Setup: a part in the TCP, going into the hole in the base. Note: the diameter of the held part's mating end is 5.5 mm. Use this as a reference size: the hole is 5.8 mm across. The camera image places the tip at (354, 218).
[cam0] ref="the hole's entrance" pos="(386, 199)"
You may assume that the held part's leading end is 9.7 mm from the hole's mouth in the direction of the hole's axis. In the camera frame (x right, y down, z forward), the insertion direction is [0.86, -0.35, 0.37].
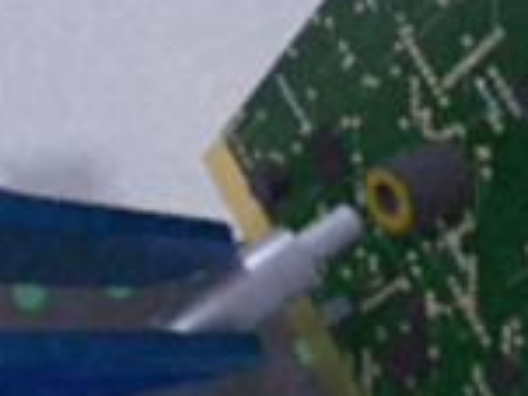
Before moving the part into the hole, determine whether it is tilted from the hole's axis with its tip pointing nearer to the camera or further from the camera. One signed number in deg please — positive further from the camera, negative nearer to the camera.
-10
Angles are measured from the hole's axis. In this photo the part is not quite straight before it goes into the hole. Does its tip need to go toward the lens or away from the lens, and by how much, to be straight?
Away from the lens, 10°
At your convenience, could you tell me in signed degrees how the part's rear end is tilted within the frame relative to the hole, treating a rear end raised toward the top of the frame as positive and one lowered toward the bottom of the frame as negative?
-9°
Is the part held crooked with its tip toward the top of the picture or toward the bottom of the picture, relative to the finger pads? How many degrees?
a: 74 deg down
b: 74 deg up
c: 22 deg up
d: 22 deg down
c
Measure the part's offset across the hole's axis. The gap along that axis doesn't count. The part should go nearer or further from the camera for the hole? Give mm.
Further, 5 mm.
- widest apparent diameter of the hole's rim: 38 px
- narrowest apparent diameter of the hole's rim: 22 px
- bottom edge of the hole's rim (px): (393, 216)
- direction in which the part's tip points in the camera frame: [0.83, -0.52, 0.22]
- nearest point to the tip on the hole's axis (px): (336, 220)
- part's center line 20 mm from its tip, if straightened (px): (243, 266)
